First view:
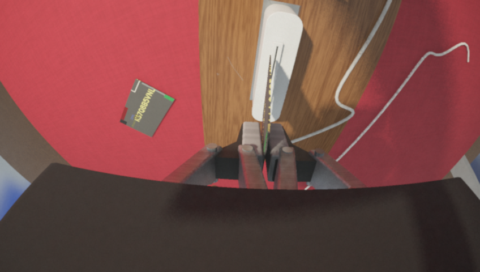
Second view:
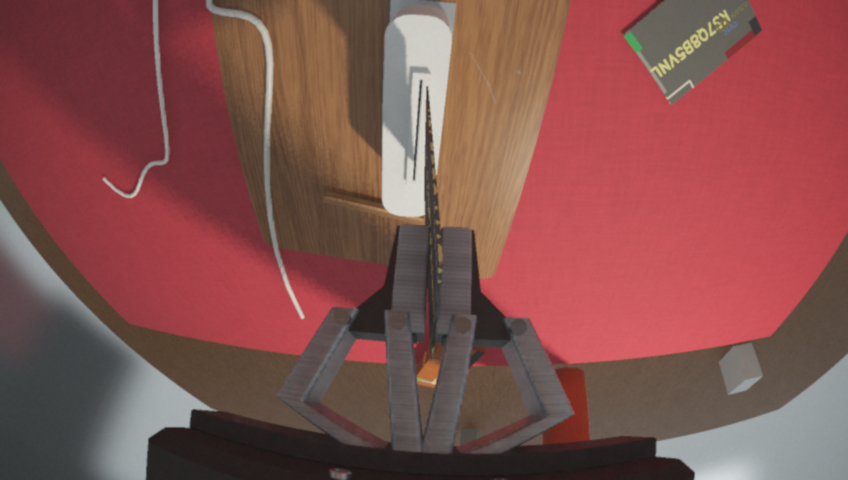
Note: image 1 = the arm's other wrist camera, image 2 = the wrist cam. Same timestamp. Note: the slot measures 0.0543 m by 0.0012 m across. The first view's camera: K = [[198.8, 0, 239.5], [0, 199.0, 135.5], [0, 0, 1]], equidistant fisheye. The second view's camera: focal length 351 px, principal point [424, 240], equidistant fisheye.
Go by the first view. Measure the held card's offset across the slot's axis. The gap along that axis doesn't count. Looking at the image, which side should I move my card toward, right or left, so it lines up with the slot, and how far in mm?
Right, 4.9 mm
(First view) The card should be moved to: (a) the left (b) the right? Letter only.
b
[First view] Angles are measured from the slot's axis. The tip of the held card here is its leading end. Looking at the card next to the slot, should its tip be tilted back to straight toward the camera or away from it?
Its tip should be tilted back toward the camera.
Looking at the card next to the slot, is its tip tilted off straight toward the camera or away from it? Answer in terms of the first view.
Its tip is tilted off away from the camera.
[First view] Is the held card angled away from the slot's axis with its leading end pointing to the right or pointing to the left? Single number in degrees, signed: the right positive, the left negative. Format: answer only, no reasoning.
2.7
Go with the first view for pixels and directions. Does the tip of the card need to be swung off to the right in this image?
No.
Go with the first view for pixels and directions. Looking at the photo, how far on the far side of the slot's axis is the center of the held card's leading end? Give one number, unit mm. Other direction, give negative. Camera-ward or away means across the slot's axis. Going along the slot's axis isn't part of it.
1.8
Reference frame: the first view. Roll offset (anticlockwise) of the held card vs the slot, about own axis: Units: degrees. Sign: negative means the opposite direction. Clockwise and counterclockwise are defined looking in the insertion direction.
3.3
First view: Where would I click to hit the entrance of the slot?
[271, 76]
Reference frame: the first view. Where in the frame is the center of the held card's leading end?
[266, 86]
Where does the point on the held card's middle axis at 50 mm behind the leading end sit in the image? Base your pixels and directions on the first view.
[264, 126]
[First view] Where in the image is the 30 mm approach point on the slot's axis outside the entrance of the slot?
[274, 97]
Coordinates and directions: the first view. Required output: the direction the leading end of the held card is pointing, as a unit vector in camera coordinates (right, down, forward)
[0.13, -0.67, 0.73]
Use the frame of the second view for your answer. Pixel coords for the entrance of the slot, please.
[416, 133]
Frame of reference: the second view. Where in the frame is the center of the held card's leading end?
[425, 142]
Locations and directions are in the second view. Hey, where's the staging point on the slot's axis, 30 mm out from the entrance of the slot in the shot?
[413, 168]
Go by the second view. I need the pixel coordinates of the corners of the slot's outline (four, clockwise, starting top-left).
[419, 82], [422, 82], [414, 178], [412, 178]
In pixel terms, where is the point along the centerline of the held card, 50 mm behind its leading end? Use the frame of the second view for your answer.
[430, 226]
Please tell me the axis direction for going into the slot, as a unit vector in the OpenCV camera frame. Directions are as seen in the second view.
[0.03, -0.70, 0.71]
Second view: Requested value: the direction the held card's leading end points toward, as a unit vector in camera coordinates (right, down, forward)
[-0.03, -0.76, 0.65]
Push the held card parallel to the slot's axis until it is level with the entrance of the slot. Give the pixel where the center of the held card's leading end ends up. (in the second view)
[426, 129]
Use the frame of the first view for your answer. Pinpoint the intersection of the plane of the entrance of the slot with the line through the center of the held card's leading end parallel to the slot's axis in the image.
[266, 78]
